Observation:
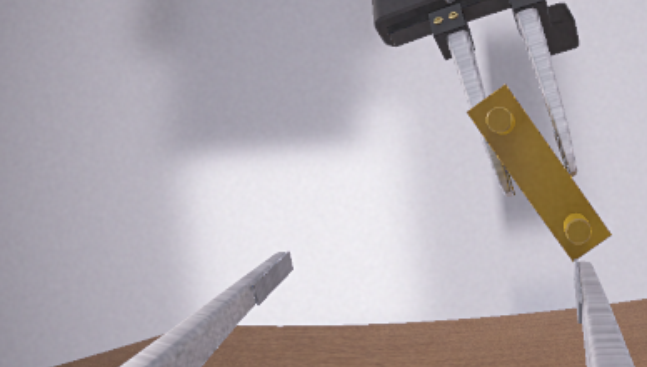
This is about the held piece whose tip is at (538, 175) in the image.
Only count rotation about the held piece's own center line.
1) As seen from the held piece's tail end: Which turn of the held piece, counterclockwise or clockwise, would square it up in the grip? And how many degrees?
Counterclockwise, 18 degrees
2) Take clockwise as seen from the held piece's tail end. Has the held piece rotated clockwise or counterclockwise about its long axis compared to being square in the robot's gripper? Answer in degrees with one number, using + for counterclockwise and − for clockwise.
-18
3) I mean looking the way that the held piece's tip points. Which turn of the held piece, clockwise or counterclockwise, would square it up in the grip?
Counterclockwise
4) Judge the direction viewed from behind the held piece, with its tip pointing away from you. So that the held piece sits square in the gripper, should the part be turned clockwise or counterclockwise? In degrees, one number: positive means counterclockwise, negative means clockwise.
18
